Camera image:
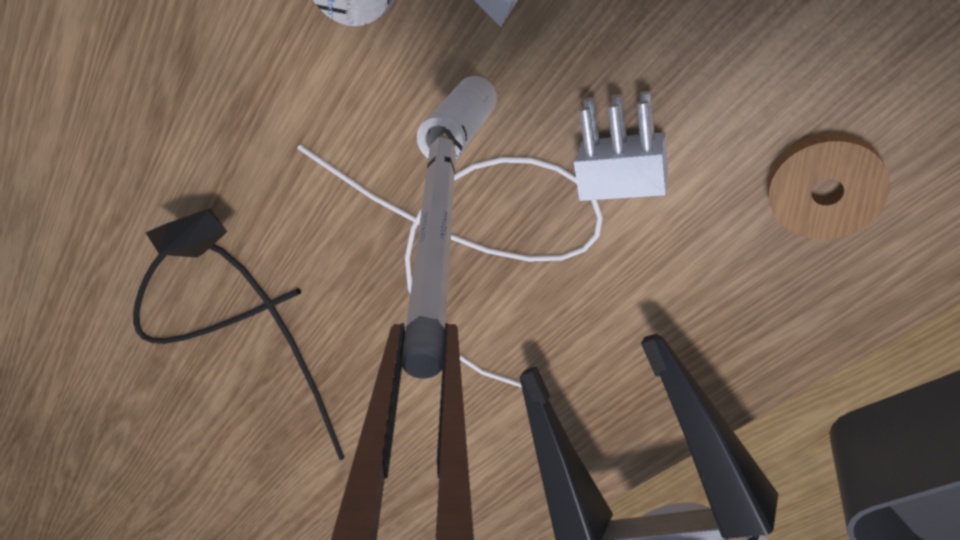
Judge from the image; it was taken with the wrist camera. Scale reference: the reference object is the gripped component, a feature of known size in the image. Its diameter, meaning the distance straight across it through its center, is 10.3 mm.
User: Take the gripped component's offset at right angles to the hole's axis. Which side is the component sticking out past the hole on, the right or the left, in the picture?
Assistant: right
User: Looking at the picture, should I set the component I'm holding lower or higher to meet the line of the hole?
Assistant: lower
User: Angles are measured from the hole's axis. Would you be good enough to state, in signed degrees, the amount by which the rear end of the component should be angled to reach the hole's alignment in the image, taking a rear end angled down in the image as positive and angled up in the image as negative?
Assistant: -2°
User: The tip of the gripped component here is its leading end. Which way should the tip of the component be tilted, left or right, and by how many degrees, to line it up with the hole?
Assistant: Right, 16 degrees
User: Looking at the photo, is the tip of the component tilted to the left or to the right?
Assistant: To the left.
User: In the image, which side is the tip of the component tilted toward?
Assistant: Left
